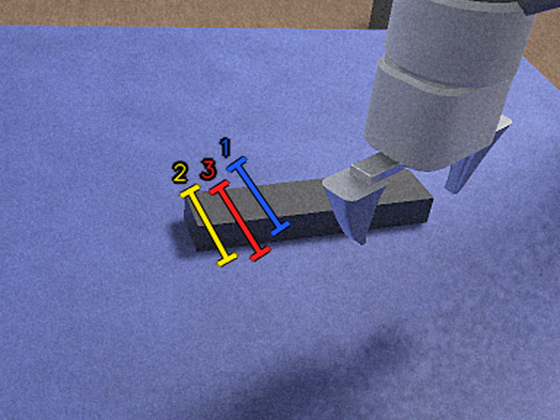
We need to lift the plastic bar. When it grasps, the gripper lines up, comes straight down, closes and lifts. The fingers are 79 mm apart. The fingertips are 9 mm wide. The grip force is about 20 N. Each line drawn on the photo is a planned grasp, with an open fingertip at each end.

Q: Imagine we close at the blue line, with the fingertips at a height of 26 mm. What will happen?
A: The fingers miss it, and close on air.
